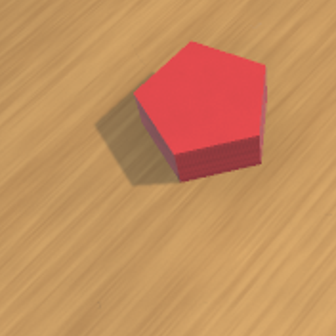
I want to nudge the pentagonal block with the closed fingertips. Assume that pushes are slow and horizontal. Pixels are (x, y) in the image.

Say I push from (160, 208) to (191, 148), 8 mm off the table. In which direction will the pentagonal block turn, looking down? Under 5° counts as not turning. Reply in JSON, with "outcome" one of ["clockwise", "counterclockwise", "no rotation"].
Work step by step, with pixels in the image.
In the image, it goes mostly up.
The center of mass is at (207, 112). Projected to the push's height, it's at (208, 117).
The push's line passes through the center of mass.
Pushing up, through the center of mass, slides it with almost no turn.
Answer: {"outcome": "no rotation"}
